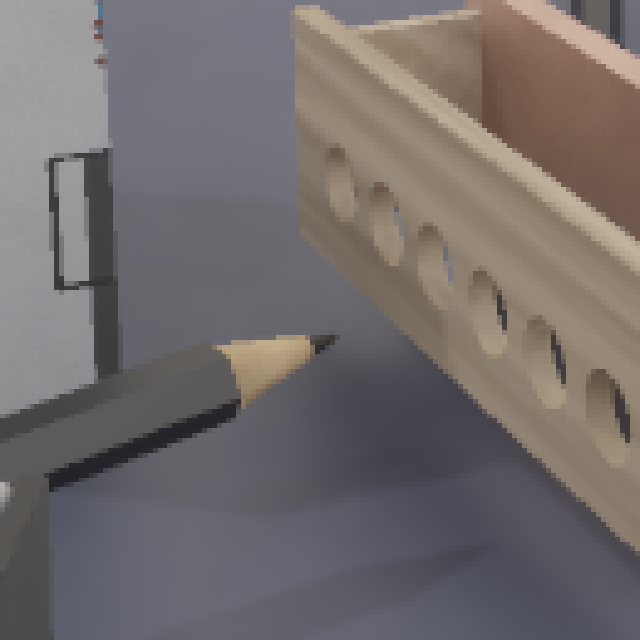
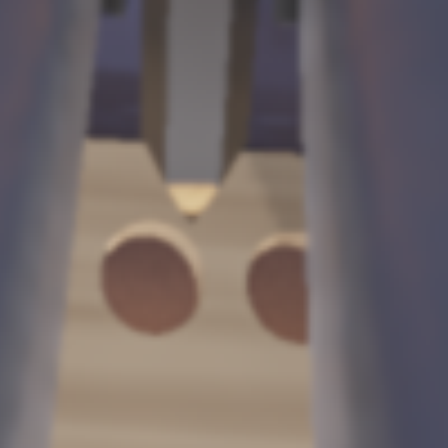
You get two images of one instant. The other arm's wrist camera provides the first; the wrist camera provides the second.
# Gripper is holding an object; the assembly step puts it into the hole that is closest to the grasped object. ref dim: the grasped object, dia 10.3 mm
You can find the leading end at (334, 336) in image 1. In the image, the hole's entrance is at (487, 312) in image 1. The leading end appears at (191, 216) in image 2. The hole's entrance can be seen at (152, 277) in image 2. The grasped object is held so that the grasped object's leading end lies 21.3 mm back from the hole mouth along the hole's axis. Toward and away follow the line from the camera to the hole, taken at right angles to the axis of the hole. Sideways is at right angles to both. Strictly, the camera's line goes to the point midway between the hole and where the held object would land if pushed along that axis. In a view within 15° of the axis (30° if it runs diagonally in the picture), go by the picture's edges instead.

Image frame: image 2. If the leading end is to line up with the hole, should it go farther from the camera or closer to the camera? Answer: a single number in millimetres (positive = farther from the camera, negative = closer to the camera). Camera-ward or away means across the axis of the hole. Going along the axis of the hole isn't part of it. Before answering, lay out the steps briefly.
Image 2: leading end at (191, 216), hole at (152, 277)
Image 1: leading end at (334, 336), hole at (487, 312)
Let g be the gap along the axis, d the offset away from image 2's camera, and s the offset to the right in image 2
s ≈ 0.7 mm
In image 2 it looks 6.8 mm out along the axis: 0.35 g + 0.94 d = 6.8
In image 1 it looks 19.5 mm out along the axis: 0.92 g + 0.32 d + 0.23 s = 19.5
Solving: g = 21.3 mm, d = -0.7 mm
Final answer: 0.7
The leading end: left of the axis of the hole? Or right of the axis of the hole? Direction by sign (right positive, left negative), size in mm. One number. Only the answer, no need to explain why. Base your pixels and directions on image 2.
0.7
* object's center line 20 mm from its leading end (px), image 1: (196, 389)
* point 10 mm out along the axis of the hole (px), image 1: (417, 327)
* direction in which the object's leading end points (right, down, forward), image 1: [0.79, -0.26, 0.56]
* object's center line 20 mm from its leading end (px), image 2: (195, 123)
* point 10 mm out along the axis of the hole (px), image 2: (169, 245)
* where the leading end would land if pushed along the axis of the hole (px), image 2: (154, 287)
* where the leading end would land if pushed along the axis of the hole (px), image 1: (487, 304)
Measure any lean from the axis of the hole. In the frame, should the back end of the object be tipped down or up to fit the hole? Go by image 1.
up
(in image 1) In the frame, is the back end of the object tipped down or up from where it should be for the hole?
down
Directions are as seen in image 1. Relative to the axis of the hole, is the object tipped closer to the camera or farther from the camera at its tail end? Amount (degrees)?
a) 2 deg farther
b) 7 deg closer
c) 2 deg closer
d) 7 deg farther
b
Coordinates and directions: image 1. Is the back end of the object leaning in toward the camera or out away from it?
toward
